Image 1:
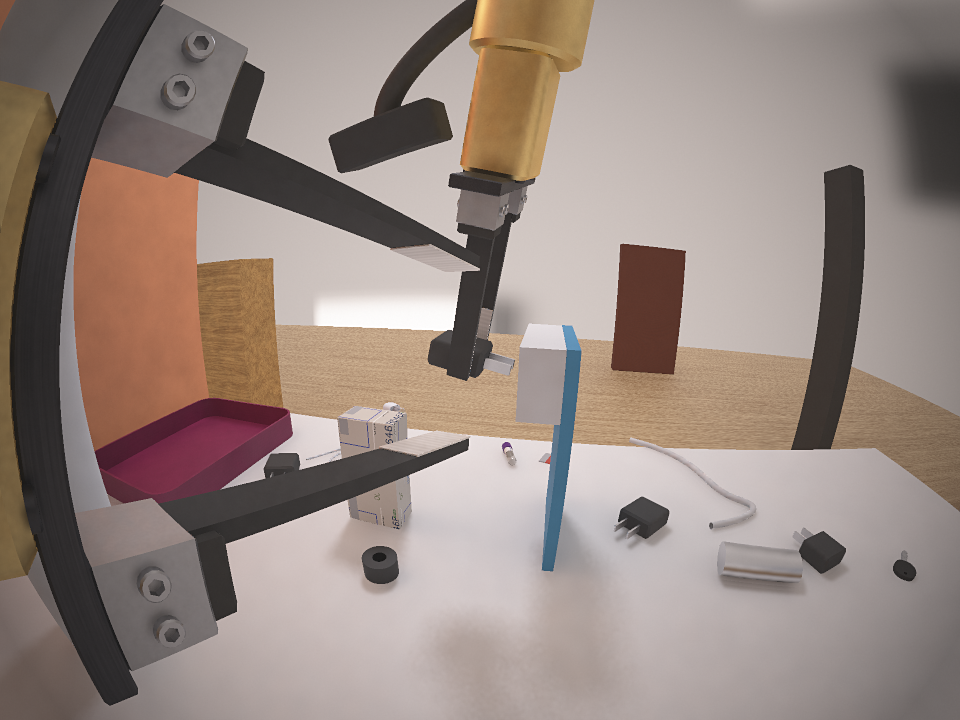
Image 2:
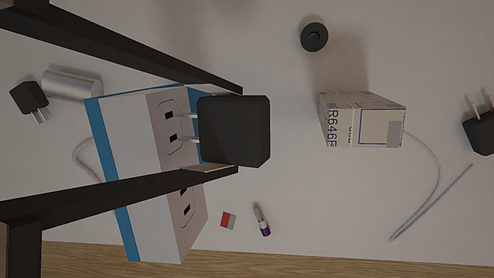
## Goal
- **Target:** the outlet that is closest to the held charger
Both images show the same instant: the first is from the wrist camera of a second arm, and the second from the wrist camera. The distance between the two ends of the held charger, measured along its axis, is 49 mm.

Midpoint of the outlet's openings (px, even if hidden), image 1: [520, 368]
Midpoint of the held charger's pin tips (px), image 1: [512, 367]
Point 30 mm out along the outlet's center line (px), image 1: [471, 365]
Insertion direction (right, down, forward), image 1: [0.99, 0.07, -0.15]
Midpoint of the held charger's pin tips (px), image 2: [179, 126]
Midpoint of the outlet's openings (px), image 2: [171, 126]
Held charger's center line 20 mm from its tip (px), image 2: [211, 128]
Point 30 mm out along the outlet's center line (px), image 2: [224, 123]
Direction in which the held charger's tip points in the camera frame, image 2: [-0.91, -0.07, 0.41]
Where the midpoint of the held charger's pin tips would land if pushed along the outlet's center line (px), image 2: [171, 127]
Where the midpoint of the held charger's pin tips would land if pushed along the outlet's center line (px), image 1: [520, 368]

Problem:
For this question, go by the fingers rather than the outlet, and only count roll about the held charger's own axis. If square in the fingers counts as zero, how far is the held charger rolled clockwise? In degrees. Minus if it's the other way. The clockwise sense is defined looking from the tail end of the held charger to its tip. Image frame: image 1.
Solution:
-13

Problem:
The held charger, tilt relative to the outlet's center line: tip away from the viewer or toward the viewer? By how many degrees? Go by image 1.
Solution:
0°

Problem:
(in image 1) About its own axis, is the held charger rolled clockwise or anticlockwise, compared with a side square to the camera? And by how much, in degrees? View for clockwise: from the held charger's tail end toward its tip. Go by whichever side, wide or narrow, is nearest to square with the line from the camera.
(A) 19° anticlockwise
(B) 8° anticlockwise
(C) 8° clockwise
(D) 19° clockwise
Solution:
D

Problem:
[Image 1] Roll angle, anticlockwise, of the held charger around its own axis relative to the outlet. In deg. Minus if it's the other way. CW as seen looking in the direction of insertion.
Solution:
-4

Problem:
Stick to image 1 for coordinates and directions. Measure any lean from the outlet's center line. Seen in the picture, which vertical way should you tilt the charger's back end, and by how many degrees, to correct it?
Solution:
Down, 13°

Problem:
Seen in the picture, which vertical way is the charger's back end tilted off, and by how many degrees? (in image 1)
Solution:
Up, 13°
